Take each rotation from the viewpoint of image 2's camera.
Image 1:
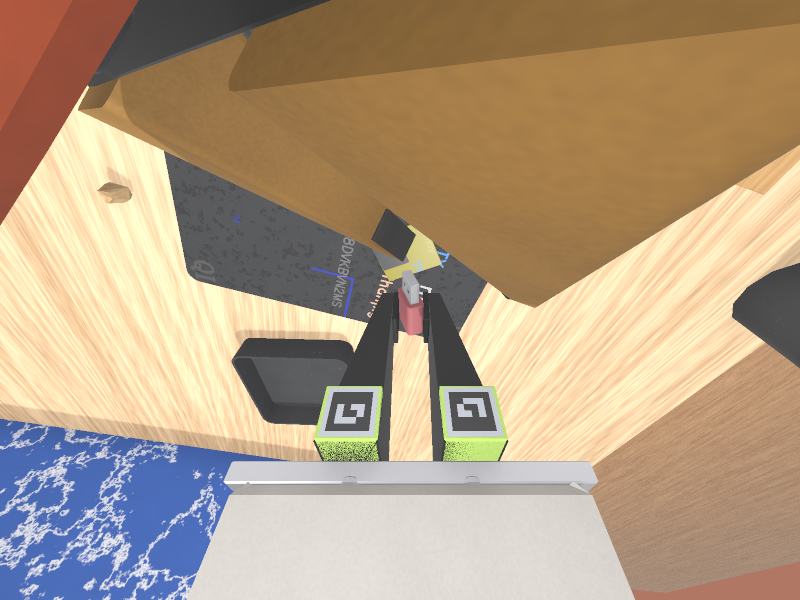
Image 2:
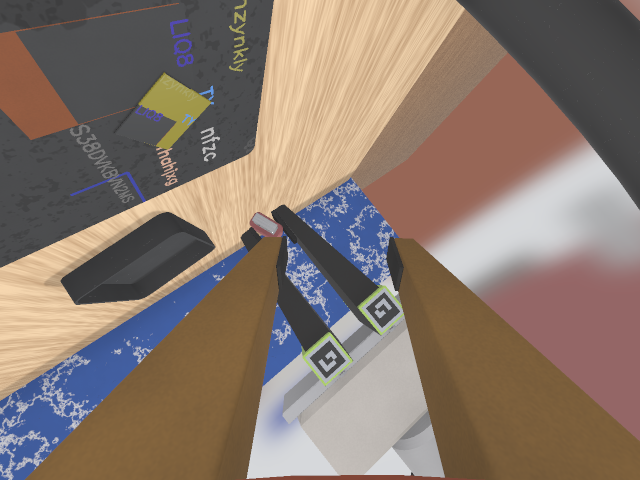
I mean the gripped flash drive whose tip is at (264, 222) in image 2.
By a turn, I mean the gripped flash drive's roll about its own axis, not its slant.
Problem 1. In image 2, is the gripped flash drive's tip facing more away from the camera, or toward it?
toward
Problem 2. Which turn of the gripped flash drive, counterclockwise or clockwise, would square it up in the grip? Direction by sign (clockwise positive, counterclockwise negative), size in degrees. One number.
+20
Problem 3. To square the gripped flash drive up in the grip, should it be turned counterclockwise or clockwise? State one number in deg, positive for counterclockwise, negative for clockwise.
-20
